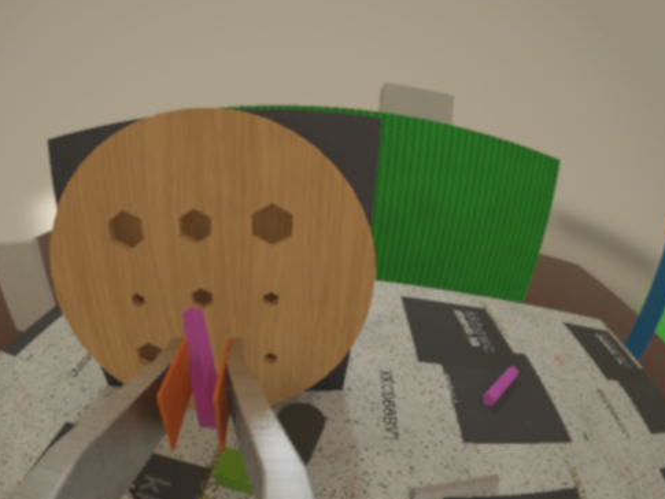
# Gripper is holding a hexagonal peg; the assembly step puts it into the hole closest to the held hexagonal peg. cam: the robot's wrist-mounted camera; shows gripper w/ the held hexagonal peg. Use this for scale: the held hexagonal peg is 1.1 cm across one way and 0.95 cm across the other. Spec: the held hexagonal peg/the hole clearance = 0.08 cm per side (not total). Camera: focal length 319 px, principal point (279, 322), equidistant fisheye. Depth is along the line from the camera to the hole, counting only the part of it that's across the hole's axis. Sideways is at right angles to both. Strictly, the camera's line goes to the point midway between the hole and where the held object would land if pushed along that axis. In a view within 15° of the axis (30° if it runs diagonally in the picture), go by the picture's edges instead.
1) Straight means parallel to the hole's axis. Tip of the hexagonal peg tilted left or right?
Left

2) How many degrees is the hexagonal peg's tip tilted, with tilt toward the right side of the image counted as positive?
-16.7°

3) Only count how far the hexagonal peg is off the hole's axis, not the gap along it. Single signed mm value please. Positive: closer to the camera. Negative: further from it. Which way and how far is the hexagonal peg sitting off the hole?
2

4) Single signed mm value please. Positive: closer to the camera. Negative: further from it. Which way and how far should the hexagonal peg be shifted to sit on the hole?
-2
